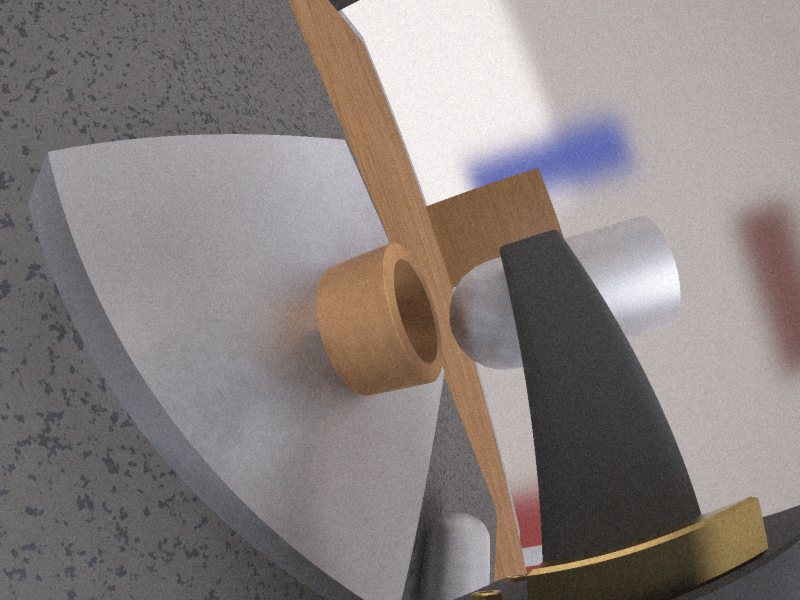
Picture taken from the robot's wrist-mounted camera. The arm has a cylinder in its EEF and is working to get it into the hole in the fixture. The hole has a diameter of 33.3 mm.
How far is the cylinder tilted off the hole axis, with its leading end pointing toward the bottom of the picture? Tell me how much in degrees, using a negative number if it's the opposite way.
-1

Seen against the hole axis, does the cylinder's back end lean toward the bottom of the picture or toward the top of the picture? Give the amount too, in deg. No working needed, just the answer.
Down, 1°

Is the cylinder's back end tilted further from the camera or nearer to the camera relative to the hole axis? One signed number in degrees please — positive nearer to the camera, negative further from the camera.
2

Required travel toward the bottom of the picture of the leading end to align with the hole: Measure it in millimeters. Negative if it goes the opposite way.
-7.7

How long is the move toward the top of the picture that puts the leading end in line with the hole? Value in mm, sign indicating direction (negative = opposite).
7.7

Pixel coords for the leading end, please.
[453, 327]

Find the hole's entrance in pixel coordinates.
[417, 310]

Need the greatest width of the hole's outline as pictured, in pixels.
108 px

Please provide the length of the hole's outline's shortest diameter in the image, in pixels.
32 px

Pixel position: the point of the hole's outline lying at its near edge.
[399, 313]

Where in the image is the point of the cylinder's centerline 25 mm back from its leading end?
[535, 305]

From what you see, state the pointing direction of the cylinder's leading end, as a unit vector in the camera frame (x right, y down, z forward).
[-0.90, 0.26, 0.36]

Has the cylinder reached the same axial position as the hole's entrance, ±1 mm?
No

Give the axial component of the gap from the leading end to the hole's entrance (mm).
9.2 mm

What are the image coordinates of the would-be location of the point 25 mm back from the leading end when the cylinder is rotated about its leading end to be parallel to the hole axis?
[534, 303]

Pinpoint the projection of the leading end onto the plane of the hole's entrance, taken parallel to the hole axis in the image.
[424, 335]

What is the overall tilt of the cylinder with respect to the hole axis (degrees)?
2°
